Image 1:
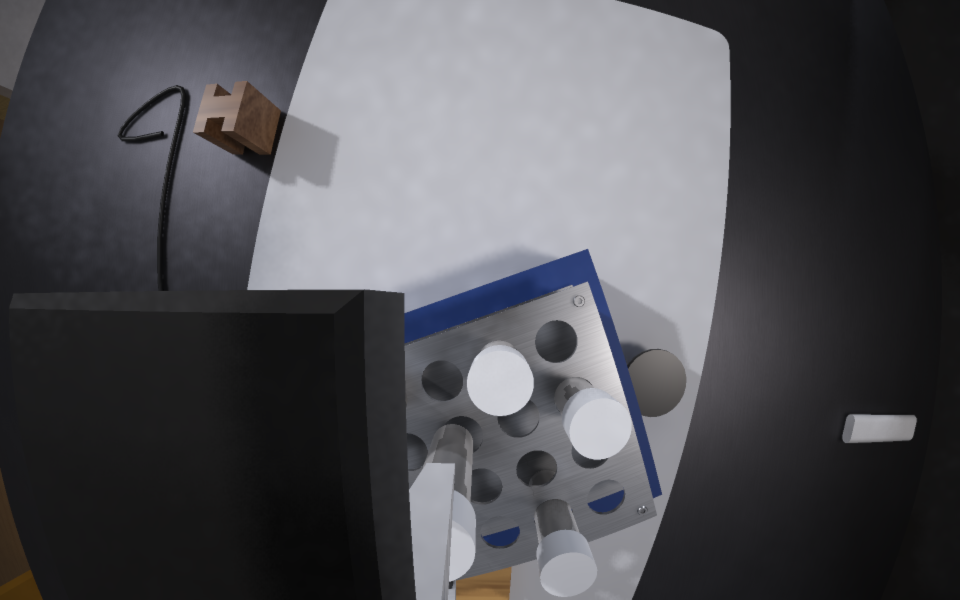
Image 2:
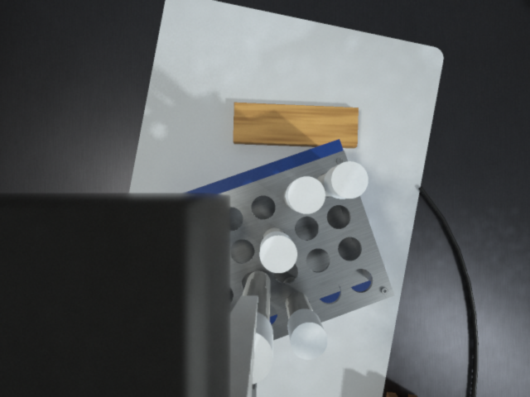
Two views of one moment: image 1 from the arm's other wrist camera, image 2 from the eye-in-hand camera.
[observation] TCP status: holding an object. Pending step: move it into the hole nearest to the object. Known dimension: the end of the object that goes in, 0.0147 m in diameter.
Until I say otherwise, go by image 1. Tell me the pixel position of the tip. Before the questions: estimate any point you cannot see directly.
(452, 442)
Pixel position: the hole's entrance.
(462, 436)
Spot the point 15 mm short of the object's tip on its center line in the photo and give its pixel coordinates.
(450, 456)
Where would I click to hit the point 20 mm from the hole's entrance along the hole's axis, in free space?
(457, 454)
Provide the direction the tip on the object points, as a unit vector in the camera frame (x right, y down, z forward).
[0.00, 0.00, 1.00]
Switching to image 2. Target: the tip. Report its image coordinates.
(258, 282)
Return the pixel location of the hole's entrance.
(253, 283)
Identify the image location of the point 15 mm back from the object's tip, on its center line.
(257, 291)
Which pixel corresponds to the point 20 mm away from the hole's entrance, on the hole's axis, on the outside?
(252, 296)
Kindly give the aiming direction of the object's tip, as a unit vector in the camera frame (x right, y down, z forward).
[0.00, 0.00, 1.00]
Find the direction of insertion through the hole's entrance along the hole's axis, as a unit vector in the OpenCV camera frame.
[-0.03, 0.00, 1.00]
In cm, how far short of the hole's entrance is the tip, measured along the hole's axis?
0.24 cm
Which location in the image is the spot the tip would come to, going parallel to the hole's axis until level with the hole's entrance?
(258, 281)
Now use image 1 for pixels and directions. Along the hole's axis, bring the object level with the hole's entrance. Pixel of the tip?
(453, 440)
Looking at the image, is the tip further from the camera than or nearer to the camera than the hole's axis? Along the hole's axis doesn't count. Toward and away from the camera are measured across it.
Further
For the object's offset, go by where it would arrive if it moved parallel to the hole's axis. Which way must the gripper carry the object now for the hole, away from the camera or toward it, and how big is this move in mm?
Toward the camera, 2.5 mm.
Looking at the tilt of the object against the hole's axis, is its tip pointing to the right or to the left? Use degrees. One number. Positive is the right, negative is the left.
-1.9
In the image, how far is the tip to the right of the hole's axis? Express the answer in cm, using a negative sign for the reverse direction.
-0.26
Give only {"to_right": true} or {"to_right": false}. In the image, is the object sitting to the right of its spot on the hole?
{"to_right": false}
